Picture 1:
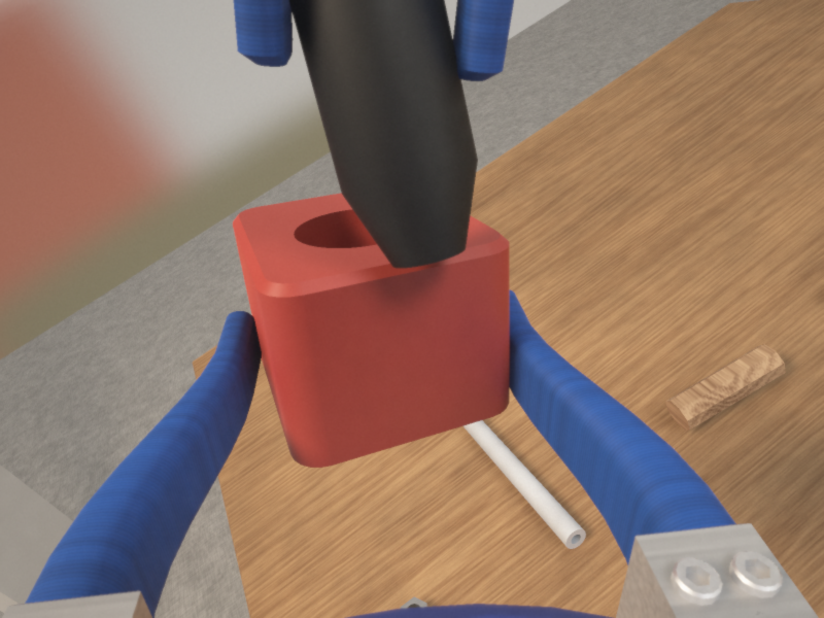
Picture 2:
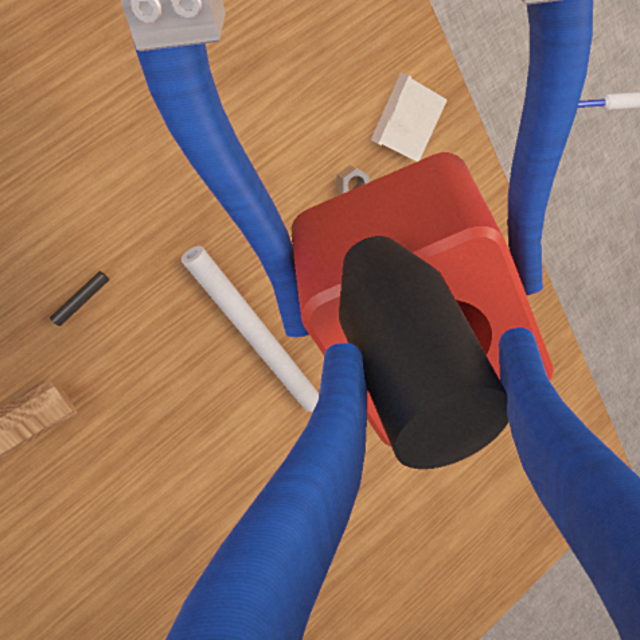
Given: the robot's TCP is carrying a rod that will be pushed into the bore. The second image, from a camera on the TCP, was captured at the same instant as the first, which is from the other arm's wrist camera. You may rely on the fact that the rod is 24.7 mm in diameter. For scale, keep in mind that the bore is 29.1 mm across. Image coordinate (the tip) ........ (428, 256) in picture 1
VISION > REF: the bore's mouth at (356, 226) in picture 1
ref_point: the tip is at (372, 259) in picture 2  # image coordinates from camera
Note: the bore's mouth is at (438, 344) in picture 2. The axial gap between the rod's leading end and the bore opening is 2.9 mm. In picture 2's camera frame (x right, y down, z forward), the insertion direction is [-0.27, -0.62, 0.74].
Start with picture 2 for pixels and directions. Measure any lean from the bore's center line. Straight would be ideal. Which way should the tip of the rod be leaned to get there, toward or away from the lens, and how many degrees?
Away from the lens, 12°
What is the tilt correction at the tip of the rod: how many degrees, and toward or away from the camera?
12° away from the camera
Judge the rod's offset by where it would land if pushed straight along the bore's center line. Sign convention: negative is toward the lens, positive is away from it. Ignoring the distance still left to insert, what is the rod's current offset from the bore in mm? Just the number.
-33.1
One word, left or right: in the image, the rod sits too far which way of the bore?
left
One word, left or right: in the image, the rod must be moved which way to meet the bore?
right
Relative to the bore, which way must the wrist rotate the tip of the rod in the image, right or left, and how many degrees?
Right, 7 degrees
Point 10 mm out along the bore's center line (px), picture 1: (351, 183)
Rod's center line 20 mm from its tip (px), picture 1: (402, 146)
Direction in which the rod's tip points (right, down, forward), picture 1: [0.24, 0.94, 0.26]
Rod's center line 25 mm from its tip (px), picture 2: (409, 337)
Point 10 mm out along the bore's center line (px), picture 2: (446, 369)
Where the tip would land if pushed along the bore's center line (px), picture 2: (370, 252)
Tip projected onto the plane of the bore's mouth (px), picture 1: (429, 271)
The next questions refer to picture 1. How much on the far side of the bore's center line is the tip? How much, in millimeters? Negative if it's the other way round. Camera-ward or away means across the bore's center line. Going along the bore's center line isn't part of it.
-31.4
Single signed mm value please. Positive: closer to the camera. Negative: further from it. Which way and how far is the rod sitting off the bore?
31.4
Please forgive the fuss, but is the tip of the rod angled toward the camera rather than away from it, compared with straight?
Yes
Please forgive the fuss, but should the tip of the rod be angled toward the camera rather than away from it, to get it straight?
No
